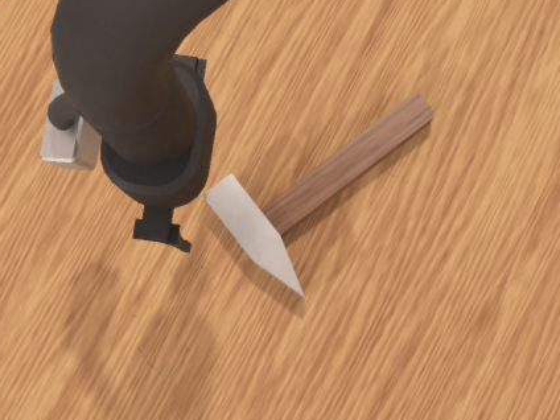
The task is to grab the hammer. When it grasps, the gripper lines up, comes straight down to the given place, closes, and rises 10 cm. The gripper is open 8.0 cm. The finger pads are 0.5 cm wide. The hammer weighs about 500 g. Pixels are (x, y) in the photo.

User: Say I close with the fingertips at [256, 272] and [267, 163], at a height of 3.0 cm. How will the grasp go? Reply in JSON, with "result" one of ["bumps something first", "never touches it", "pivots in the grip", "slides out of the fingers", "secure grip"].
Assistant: {"result": "never touches it"}
